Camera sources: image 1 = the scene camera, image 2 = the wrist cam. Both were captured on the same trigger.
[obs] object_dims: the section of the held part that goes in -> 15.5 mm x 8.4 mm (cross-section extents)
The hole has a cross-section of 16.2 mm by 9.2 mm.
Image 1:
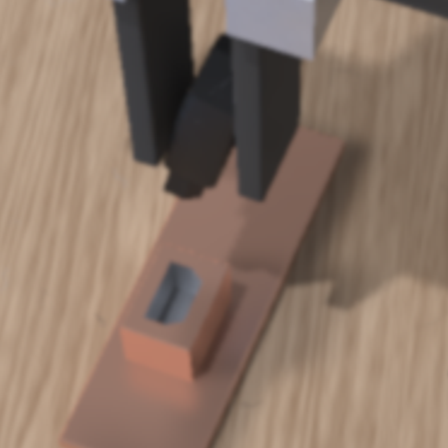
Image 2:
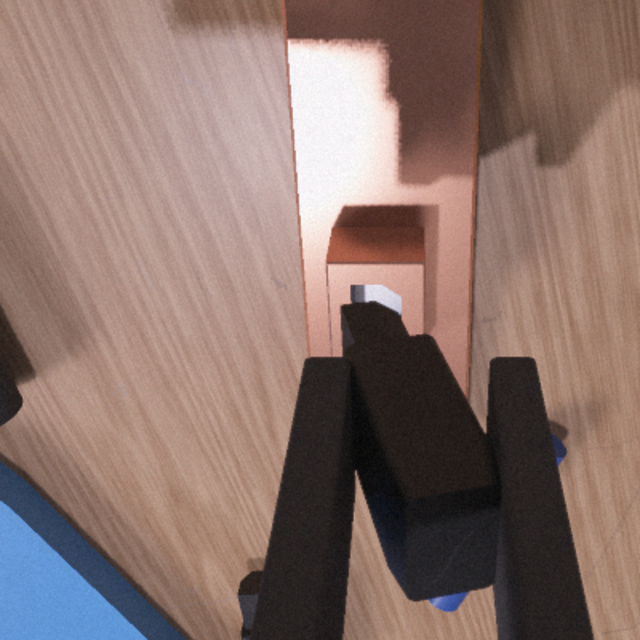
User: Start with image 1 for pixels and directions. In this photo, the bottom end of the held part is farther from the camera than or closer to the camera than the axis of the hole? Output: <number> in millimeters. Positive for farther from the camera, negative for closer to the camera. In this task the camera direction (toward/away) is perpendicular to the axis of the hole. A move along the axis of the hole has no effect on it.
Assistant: 12.1
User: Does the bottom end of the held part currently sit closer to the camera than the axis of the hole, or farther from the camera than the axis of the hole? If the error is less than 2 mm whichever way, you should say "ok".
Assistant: Farther
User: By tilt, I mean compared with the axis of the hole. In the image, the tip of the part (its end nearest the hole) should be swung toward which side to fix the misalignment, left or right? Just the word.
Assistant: right
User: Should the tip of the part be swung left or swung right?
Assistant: It should be swung right.
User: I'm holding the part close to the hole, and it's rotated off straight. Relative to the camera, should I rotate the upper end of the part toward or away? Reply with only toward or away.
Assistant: away
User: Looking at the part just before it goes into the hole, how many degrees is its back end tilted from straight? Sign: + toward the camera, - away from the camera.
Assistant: +9°
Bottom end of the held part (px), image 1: [193, 170]
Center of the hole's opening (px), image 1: [175, 295]
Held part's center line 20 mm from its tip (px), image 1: [209, 128]
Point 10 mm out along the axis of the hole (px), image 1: [172, 273]
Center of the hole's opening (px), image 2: [376, 325]
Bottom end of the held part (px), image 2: [370, 346]
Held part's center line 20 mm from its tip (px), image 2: [403, 426]
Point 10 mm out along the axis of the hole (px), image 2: [374, 352]
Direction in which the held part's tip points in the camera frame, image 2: [-0.26, -0.59, 0.77]
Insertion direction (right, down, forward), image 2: [0.00, -0.57, 0.82]
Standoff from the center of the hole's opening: 32.4 mm
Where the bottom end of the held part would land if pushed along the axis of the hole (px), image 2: [377, 254]
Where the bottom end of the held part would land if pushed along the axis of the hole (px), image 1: [199, 247]
